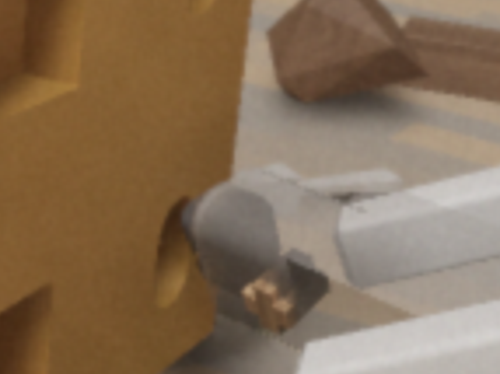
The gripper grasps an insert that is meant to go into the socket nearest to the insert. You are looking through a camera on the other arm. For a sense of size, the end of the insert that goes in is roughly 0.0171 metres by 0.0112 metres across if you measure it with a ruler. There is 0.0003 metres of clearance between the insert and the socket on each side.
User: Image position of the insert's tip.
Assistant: (196, 222)

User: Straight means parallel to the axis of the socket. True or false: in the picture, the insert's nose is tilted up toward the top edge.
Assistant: True

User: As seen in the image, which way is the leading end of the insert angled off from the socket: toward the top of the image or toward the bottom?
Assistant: top

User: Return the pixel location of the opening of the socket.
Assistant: (174, 252)

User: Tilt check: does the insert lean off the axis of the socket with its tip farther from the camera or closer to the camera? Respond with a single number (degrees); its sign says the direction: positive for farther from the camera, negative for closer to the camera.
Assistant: 16

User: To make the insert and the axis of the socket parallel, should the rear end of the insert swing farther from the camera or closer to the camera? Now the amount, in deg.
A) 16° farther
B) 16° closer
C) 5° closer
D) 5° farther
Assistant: A

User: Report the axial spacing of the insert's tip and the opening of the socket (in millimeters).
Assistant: 1.5

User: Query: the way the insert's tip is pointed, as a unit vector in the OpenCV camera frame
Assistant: [-0.70, -0.33, 0.64]

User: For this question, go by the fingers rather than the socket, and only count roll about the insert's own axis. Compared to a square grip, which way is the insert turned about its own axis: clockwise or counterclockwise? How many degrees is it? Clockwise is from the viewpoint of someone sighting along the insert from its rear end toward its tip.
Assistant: 22° counterclockwise

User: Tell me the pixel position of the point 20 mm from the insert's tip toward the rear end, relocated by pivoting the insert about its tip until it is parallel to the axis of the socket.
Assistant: (318, 256)

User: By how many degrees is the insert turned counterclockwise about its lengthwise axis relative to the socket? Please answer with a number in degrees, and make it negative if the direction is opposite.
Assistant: 25

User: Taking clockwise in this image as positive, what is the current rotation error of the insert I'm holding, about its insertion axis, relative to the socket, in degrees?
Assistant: -25°

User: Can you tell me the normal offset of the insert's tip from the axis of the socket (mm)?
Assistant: 5.5
